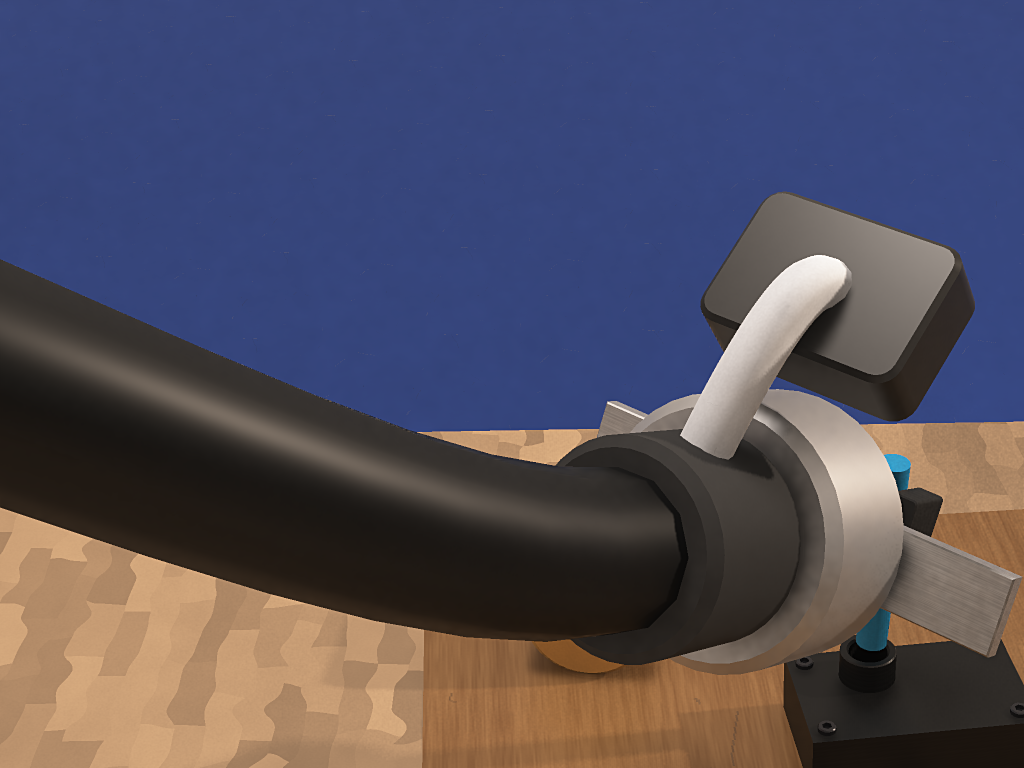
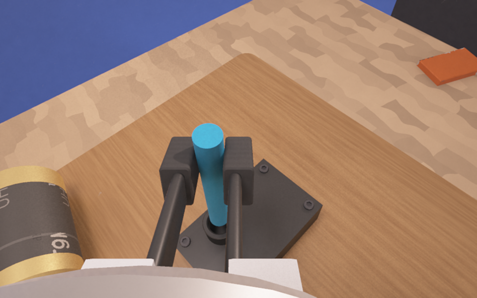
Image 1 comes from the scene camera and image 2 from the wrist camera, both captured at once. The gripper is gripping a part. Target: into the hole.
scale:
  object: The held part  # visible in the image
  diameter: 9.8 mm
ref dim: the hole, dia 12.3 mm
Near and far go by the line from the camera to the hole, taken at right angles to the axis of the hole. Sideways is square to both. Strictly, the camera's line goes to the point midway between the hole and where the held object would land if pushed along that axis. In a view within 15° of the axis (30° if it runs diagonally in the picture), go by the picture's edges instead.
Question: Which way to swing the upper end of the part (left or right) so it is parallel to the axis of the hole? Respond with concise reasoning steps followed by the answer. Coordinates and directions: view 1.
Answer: Leading end at [871, 641]
50 mm back along its center line: [887, 514]
If it were straight, that would be at [877, 509]
The difference has a component of 10.5 px right
At about 3.32 px/mm, that's 10.5 / 3.32 = 3.2 mm
Its upper end leans asin(3.2 / 50) = 4° that way, so its leading end points left
Answer: Left

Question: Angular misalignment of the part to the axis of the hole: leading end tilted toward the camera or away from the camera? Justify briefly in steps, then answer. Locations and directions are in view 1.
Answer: If it were straight, the part would be seen about 53° from end-on
It's seen about 51° from end-on
Its upper end leans 53 - 51 = 2° toward the camera, so its leading end points away from the camera
Answer: Away

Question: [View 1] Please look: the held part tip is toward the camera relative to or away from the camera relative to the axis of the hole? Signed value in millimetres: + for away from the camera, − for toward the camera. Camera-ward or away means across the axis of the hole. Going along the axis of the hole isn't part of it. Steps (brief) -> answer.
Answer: View 1: leading end at [871, 641], hole at [868, 649]
View 2: leading end at [219, 216], hole at [219, 221]
Let g be the gap along the axis, d the offset away from view 1's camera, and s the offset to the right in view 1
s ≈ 0.9 mm
In view 1 it looks 2.7 mm out along the axis: 0.8 g + 0.6 d = 2.7
In view 2 it looks 2.3 mm out along the axis: 0.37 g + 0.92 d + 0.14 s = 2.3
Solving: g = 2.3 mm, d = 1.4 mm
Answer: 1.4

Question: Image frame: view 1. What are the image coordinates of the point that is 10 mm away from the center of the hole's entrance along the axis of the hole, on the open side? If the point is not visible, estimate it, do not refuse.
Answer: [869, 624]

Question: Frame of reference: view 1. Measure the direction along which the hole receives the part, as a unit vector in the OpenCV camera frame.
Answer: [0.05, 0.87, 0.49]

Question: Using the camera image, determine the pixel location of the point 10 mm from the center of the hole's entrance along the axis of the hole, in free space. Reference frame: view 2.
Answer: [217, 214]

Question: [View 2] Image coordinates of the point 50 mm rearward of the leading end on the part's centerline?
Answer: [212, 166]

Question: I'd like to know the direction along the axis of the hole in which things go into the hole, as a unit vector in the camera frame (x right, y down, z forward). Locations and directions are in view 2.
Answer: [0.07, 0.56, 0.83]

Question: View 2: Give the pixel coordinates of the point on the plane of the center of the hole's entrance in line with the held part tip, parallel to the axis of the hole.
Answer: [220, 218]

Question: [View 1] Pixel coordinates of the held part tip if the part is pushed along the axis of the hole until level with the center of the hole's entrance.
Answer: [871, 647]

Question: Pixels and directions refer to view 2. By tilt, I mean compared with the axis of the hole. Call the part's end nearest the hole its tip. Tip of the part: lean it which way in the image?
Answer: Right
